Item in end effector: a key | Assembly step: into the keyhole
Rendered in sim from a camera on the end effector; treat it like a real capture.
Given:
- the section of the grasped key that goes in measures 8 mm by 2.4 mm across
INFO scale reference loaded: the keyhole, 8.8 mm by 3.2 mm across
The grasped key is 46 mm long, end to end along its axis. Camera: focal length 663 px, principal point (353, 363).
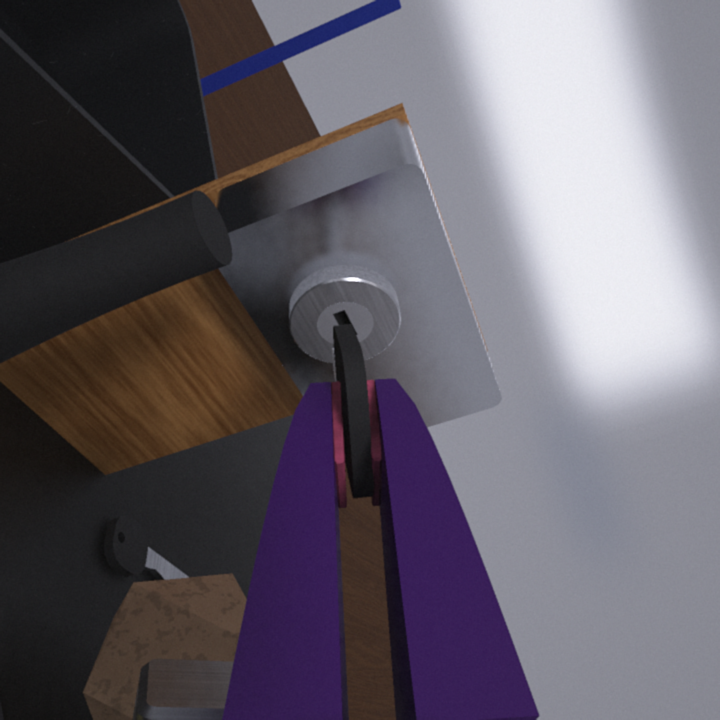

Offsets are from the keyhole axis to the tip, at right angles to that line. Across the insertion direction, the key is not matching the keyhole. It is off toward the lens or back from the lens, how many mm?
Toward the lens, 1.3 mm.
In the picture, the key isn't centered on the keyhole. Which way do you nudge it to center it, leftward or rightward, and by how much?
Rightward, 2.5 mm
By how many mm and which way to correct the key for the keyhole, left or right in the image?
2.5 mm right
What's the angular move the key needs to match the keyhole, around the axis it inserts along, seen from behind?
20 degrees counterclockwise
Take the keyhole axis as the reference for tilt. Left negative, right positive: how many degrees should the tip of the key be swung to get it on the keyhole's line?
4°
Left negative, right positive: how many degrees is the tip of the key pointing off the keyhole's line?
-4°
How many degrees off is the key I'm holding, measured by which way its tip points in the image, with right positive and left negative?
-4°
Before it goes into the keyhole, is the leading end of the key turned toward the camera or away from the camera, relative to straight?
away
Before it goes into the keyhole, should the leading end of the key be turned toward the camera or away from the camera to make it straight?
toward
